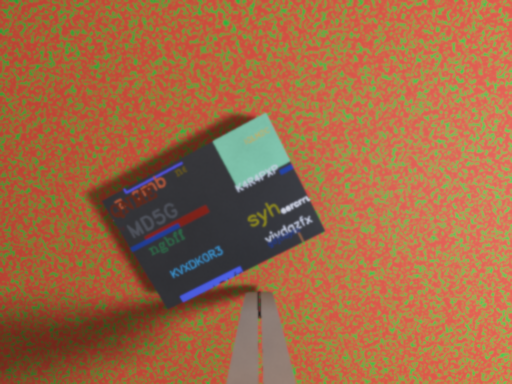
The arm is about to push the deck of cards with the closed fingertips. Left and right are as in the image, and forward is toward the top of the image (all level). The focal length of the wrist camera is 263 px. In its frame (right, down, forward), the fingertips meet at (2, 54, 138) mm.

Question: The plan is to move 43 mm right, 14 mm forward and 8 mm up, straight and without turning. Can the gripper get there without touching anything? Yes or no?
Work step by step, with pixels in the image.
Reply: Path of the gripper's tip: (259, 294) to (347, 276)
Height above the table: 7 mm to 16 mm
Nothing is in the way.
Answer: Yes

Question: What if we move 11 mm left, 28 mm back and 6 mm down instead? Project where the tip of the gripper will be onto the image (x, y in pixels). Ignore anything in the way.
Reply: (238, 336)

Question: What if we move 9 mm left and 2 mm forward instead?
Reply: (241, 290)
